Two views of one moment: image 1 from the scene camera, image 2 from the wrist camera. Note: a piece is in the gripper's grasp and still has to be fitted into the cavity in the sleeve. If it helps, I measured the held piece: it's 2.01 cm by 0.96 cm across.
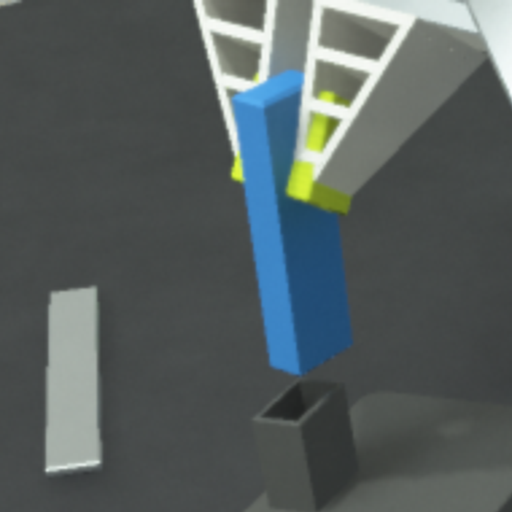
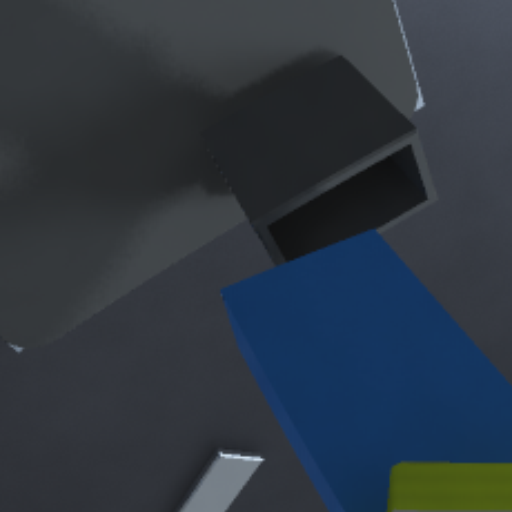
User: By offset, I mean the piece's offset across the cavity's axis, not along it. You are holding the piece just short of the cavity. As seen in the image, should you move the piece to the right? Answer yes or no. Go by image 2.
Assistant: Yes
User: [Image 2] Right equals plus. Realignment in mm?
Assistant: 10 mm
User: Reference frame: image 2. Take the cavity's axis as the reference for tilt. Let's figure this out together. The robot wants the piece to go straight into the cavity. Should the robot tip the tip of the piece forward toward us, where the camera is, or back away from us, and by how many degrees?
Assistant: Forward toward us, 4 degrees.
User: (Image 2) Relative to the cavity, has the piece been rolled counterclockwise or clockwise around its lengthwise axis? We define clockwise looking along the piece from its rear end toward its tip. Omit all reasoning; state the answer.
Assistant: clockwise
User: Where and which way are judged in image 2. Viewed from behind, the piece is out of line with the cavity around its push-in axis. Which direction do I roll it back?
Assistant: Counterclockwise
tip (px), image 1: (312, 358)
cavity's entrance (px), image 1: (298, 400)
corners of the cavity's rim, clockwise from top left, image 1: (259, 416), (299, 380), (336, 384), (297, 421)
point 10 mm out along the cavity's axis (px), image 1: (291, 362)
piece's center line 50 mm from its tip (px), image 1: (286, 159)
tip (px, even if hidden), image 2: (302, 283)
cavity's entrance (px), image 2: (351, 211)
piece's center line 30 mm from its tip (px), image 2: (421, 454)
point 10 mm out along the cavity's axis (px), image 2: (385, 256)
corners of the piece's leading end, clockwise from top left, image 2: (226, 287), (364, 233), (371, 279), (240, 333)
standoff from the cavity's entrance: 6 mm
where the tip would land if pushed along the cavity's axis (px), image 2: (283, 252)
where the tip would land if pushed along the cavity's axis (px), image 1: (316, 382)
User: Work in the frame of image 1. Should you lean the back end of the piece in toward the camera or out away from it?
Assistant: away
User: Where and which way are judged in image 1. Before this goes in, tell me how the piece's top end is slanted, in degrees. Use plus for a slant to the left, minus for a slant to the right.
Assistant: -3°
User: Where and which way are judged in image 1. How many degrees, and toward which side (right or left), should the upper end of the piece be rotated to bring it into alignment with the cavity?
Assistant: 3° to the left
